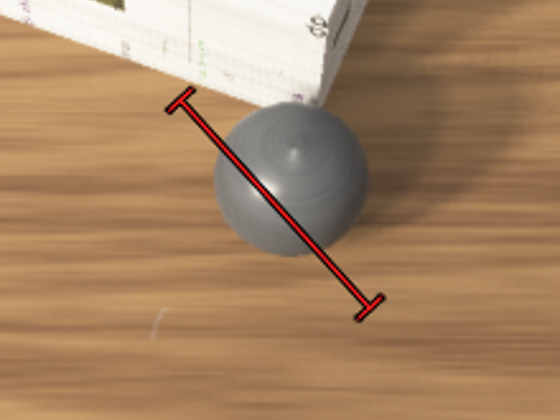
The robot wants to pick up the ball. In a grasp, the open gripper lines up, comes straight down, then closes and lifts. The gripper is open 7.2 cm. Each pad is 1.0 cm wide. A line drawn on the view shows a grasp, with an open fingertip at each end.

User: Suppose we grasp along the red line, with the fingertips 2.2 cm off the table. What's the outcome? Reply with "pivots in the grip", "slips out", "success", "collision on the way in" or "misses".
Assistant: success
